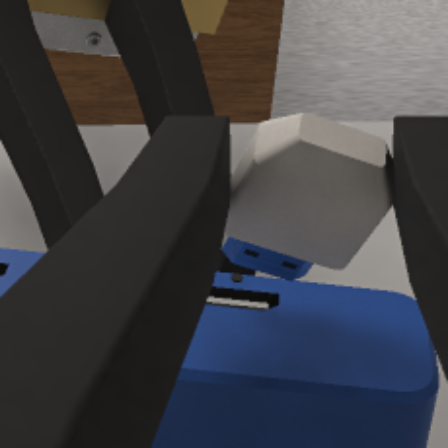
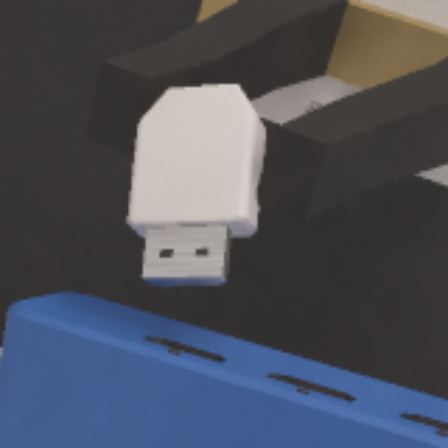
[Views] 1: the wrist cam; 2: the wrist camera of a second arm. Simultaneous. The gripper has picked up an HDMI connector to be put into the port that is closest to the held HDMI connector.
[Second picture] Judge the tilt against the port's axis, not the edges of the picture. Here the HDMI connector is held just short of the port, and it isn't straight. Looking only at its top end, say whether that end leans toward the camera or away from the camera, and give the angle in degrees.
Away from the camera, 27°
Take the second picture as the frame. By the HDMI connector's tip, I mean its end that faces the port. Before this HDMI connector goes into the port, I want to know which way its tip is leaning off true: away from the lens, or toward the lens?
Toward the lens
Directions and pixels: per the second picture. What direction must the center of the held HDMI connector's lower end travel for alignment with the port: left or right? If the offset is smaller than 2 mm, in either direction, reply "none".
Right
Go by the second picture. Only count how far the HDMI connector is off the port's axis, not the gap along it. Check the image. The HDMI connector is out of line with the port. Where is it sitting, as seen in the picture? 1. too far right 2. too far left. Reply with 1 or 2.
2
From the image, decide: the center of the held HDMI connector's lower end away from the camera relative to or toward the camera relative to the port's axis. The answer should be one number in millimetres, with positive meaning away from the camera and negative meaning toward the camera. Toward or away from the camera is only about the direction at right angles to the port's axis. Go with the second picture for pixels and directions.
4.5
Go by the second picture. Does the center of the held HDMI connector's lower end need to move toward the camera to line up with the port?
Yes
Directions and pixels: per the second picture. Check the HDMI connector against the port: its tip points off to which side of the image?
Right
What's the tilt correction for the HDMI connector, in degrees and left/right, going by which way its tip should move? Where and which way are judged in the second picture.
6° left
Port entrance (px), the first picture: (234, 298)
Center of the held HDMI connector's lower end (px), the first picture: (263, 260)
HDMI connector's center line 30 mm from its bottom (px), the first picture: (335, 151)
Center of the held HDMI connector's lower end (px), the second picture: (185, 282)
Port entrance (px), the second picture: (186, 348)
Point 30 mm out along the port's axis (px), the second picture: (227, 164)
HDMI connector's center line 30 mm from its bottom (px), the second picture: (203, 109)
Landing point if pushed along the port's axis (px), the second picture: (173, 339)
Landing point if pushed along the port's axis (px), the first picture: (256, 313)
